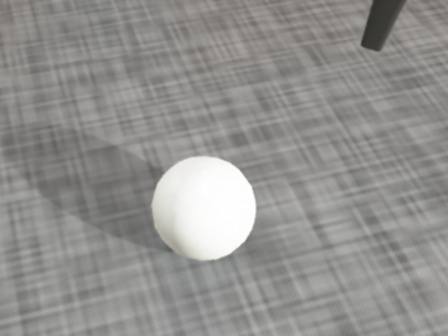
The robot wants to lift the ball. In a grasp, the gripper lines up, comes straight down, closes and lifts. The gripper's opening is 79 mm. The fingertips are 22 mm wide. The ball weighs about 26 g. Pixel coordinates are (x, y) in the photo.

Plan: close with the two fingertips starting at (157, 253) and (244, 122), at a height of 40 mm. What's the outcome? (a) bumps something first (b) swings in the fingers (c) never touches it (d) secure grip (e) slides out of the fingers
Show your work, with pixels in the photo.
Way in: clear.
The fingers overlap it by 4 mm from their tips.
They meet a corner or a slope.
That's too steep for friction to hold.
Answer: e
